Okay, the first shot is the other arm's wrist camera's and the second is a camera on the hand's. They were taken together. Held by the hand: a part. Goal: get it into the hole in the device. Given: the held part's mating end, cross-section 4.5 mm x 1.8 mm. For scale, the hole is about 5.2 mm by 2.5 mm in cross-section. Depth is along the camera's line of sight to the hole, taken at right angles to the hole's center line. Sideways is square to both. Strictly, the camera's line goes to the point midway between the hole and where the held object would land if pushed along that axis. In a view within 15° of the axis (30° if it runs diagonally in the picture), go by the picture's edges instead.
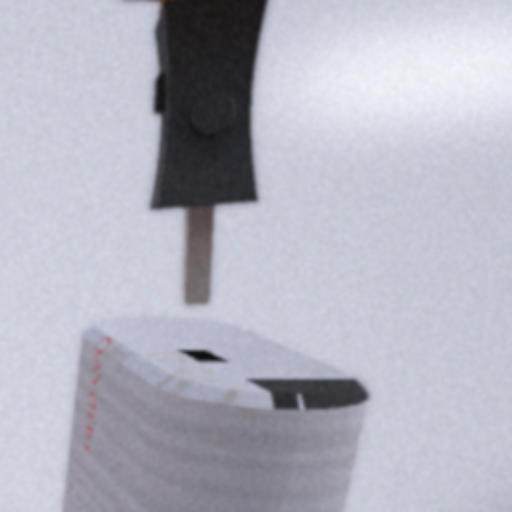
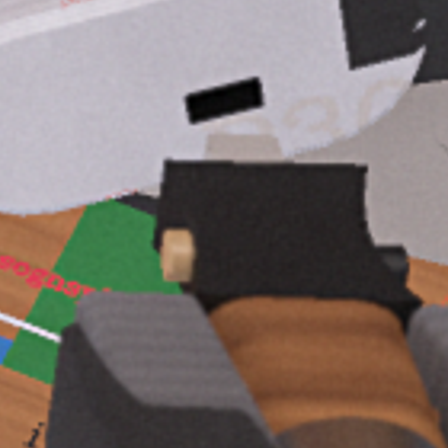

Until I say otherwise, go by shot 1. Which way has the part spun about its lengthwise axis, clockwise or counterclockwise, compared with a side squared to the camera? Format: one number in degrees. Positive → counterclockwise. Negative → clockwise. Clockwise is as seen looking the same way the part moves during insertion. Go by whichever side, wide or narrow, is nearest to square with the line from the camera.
5
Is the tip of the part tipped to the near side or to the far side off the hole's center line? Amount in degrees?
3° to the near side
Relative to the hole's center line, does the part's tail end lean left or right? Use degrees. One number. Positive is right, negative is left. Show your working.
Tip at [195, 303]
20 mm back along its center line: [207, 22]
If it were straight, that would be at [238, 17]
The difference has a component of 31.6 px left
At about 14.94 px/mm, that's 31.6 / 14.94 = 2.1 mm
Its tail end leans asin(2.1 / 20) = 6° that way, so its tip points right
So: -6
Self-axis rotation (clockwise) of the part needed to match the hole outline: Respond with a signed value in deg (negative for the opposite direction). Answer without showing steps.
-16
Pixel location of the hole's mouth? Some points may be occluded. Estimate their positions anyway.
[202, 355]
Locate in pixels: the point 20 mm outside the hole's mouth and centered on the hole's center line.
[246, 81]
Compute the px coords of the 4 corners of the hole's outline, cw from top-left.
[176, 349], [205, 349], [231, 362], [199, 362]
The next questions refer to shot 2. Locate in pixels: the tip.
[238, 144]
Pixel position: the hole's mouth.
[224, 100]
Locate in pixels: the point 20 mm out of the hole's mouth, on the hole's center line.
[305, 251]
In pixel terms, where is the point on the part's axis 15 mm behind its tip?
[279, 281]
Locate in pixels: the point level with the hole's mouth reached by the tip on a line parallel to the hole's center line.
[224, 116]
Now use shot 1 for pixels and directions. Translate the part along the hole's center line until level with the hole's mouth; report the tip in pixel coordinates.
[187, 355]
